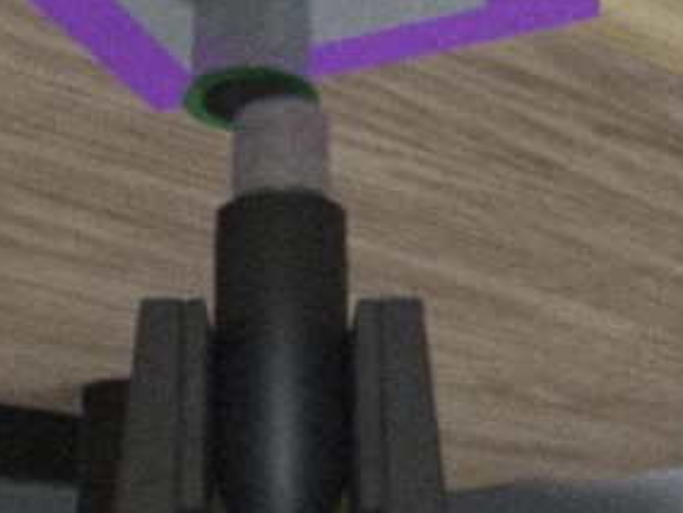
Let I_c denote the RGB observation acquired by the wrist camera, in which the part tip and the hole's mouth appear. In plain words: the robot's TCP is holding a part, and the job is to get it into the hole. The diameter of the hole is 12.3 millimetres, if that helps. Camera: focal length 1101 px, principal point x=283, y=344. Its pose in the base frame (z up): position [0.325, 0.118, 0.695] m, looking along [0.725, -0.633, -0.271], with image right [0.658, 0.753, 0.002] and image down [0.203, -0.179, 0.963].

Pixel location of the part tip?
x=281, y=109

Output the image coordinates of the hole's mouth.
x=251, y=102

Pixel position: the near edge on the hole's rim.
x=250, y=76

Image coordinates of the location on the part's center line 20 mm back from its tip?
x=281, y=266

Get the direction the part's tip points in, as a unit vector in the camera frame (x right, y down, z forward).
[0.00, -0.96, 0.27]

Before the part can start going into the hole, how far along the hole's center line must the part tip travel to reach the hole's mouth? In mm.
2.5 mm

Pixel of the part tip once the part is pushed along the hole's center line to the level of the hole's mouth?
x=281, y=90

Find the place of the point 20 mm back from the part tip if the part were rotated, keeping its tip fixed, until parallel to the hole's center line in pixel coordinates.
x=281, y=266

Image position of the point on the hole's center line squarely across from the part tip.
x=251, y=120

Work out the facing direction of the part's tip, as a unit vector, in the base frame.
[0.00, 0.00, -1.00]

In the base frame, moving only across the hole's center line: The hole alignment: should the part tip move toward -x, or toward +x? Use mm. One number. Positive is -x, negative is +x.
+0.3

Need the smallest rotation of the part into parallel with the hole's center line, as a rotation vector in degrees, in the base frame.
[0, 0, 0]

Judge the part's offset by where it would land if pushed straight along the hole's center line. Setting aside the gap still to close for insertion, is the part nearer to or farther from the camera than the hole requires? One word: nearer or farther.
nearer

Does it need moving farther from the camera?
Yes.

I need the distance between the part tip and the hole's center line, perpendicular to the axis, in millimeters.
4.6
